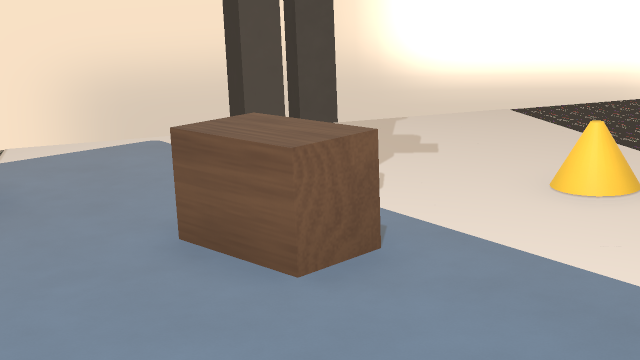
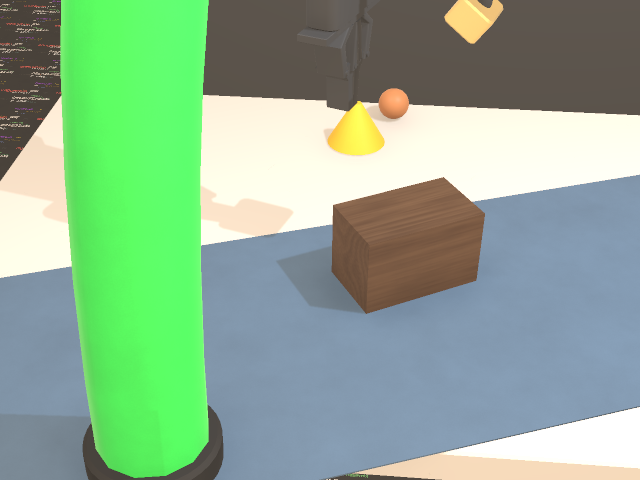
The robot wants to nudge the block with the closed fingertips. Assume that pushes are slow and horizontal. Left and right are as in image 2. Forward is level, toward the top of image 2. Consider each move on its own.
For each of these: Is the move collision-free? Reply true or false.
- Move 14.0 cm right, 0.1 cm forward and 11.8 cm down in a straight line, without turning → false
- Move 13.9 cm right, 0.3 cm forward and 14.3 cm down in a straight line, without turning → false
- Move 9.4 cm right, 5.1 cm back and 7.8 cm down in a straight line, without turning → false
